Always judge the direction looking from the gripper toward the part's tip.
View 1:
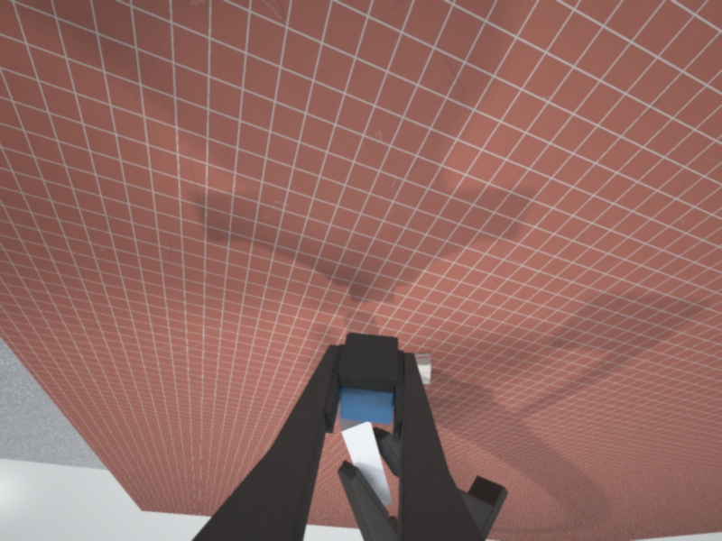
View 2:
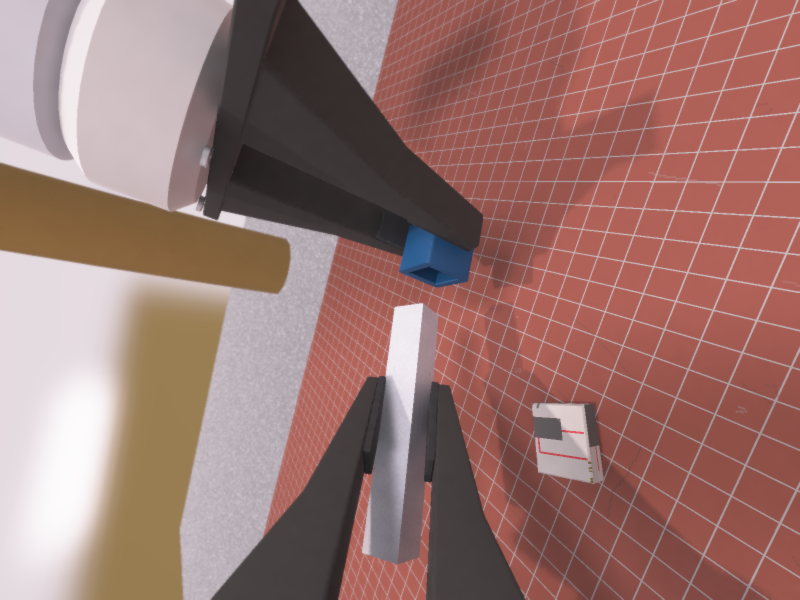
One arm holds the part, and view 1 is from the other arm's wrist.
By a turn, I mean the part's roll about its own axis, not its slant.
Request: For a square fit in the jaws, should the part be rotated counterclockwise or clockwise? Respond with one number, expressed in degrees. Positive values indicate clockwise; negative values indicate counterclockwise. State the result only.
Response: 30
